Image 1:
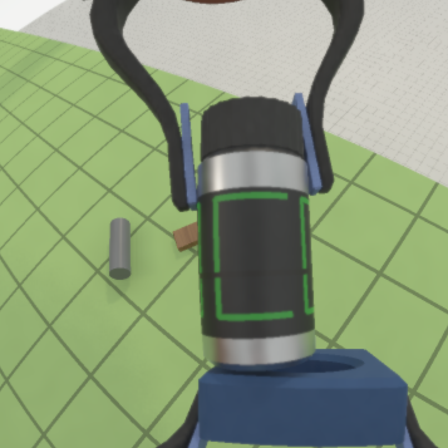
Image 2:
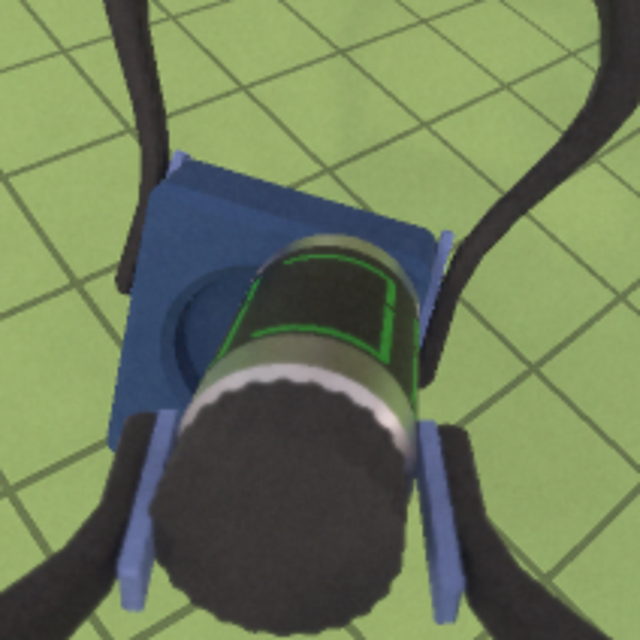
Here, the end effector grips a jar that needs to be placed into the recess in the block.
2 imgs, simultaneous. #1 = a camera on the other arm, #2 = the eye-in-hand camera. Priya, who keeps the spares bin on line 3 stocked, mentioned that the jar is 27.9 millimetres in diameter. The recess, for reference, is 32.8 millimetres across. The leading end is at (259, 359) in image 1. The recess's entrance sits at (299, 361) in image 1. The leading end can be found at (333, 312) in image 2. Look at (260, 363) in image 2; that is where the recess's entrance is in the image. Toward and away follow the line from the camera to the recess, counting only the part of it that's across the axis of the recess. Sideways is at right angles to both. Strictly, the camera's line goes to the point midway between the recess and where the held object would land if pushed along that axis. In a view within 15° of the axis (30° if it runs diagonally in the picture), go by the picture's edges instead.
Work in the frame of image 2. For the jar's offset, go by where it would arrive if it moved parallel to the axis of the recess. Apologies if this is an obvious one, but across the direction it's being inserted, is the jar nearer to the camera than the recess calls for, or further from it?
nearer
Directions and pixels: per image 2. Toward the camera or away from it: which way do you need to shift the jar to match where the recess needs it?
Away
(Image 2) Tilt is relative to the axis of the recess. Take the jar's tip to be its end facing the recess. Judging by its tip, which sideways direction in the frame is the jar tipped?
Left
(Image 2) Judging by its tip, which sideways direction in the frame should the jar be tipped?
Right
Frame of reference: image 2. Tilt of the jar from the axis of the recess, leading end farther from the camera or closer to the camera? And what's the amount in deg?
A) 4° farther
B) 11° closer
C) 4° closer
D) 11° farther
A
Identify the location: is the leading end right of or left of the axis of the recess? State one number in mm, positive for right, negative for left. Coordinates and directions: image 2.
7
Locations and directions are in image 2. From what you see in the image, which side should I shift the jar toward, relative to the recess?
The left
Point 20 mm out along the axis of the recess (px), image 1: (301, 291)
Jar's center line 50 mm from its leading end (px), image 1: (252, 160)
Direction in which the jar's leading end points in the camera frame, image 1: [0.05, 1.00, -0.07]
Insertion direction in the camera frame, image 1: [-0.02, 0.99, -0.14]
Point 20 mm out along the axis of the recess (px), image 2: (228, 424)
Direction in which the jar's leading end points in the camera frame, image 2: [0.13, -0.15, 0.98]
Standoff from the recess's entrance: 2 mm
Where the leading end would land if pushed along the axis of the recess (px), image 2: (336, 306)
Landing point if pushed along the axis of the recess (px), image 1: (259, 368)
